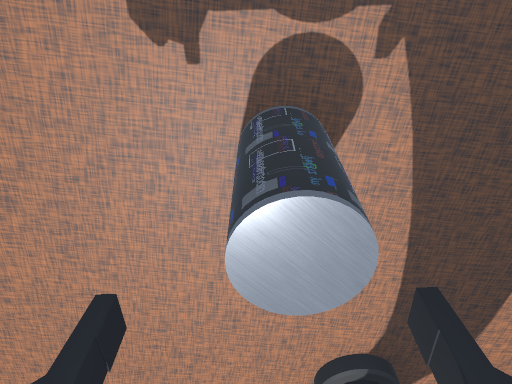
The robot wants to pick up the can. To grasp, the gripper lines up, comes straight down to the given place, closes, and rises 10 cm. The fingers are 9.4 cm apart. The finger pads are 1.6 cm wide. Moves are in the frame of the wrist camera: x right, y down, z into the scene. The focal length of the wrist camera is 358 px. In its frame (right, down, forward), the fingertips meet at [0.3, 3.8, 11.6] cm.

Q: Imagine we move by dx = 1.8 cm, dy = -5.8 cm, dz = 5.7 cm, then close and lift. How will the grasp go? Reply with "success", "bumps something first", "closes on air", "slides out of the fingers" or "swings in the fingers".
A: slides out of the fingers
